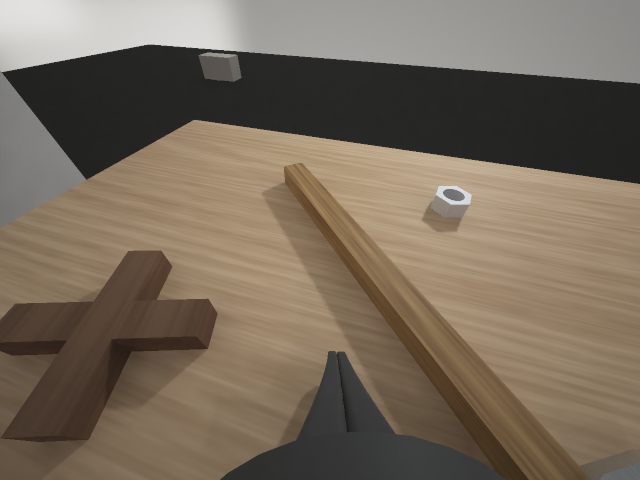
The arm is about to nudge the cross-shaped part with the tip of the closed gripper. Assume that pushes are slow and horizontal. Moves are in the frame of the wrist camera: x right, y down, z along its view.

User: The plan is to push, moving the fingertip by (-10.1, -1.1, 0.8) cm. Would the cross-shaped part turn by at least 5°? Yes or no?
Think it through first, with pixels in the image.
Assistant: The push goes from (336, 357) to (134, 327).
In the image, it goes mostly left.
The center of mass is at (112, 326).
The push's line passes through the center of mass.
Pushing left, through the center of mass, slides it with almost no turn.
Answer: No

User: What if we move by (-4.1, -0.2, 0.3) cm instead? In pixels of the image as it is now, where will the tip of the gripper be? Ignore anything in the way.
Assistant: (250, 350)

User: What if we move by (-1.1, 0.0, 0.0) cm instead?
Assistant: (312, 357)

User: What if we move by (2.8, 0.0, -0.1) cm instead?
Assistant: (396, 358)

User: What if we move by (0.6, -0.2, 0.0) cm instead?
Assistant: (350, 353)

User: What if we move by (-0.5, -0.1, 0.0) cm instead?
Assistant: (324, 355)
